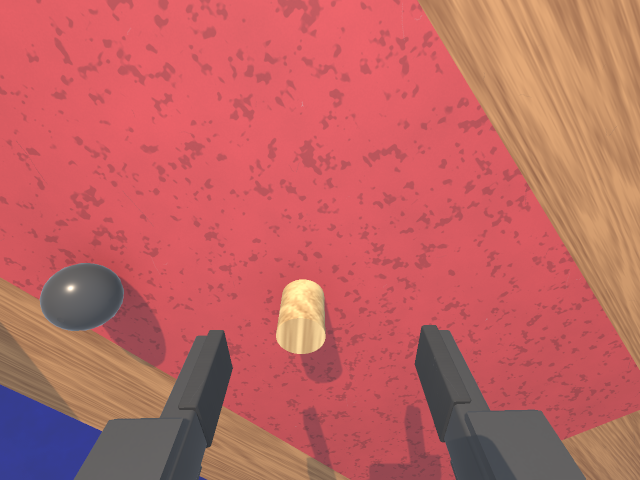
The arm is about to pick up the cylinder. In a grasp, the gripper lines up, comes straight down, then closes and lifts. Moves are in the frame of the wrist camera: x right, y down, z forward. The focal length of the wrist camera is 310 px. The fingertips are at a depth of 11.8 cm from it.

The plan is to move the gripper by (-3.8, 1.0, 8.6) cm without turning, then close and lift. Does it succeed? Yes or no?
No

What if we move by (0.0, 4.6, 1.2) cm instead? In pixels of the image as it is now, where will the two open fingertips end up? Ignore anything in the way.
(237, 449) and (408, 445)

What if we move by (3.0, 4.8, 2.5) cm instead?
(308, 435) and (464, 431)

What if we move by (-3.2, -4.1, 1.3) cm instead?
(161, 241) and (331, 237)

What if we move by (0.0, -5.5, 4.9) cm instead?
(255, 215) and (388, 212)

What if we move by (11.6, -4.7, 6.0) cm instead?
(461, 230) and (586, 227)

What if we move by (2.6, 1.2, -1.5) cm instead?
(294, 402) and (511, 398)

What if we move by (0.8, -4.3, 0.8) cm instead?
(253, 237) and (430, 233)

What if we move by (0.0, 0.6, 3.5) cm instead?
(249, 337) and (395, 334)
